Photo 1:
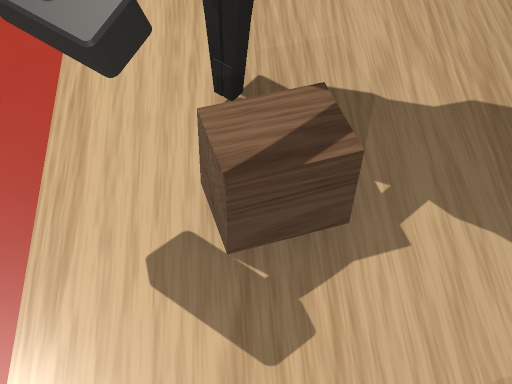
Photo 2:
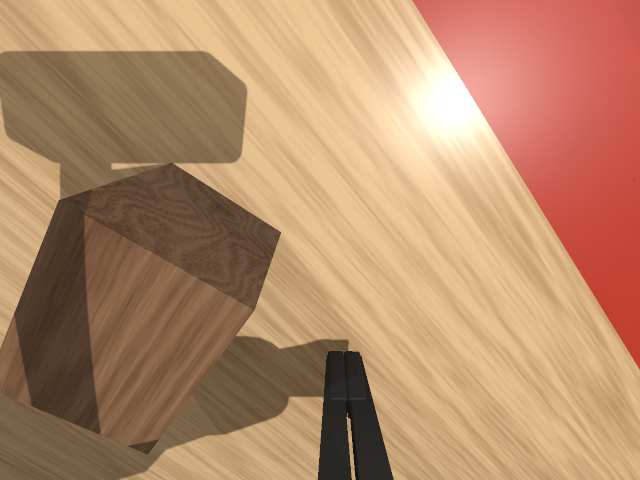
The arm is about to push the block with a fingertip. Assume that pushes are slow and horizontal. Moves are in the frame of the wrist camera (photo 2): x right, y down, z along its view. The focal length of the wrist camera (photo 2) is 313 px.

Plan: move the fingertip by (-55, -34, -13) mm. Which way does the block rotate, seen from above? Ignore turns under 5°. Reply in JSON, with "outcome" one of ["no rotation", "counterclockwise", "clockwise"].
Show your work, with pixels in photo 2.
The push goes from (343, 359) to (215, 290).
In photo 2, it goes mostly left.
The center of mass is at (160, 295). Projected to the push's height, it's at (182, 270).
The push's line passes through the center of mass.
Pushing left, through the center of mass, slides it with almost no turn.
Answer: {"outcome": "no rotation"}
